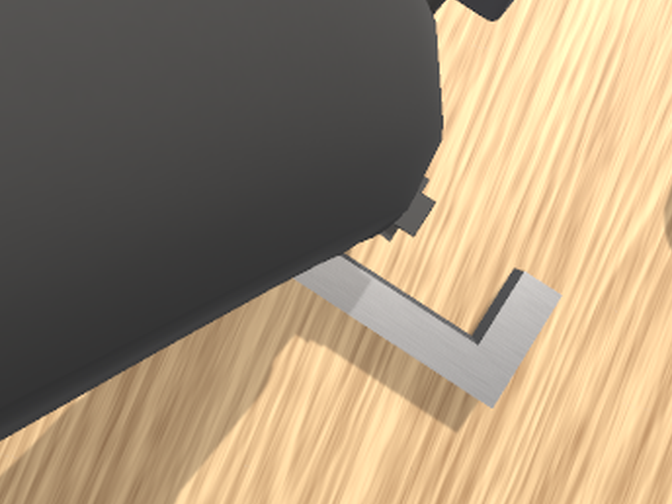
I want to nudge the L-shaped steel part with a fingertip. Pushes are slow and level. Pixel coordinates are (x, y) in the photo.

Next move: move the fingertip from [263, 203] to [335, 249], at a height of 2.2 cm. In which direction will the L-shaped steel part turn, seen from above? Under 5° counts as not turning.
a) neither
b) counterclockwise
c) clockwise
a
